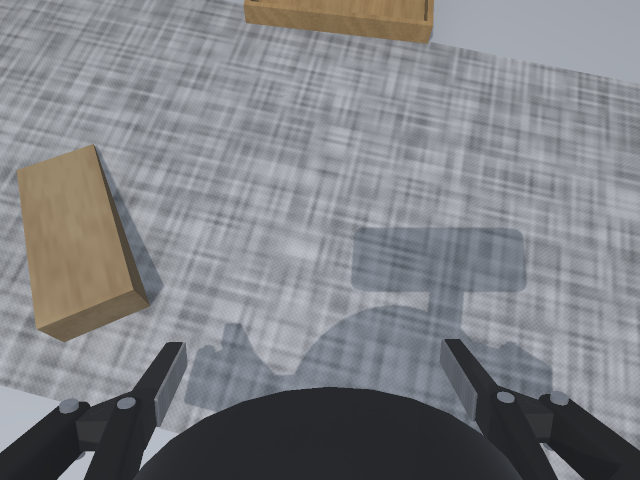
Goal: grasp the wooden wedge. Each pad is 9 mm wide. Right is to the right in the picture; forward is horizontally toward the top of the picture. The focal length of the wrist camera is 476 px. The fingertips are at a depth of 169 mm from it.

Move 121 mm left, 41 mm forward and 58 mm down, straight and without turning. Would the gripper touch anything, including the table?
Yes

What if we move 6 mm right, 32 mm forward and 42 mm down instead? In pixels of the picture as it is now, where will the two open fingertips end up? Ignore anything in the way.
(229, 302) and (422, 300)

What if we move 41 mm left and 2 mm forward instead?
(68, 347) and (324, 344)
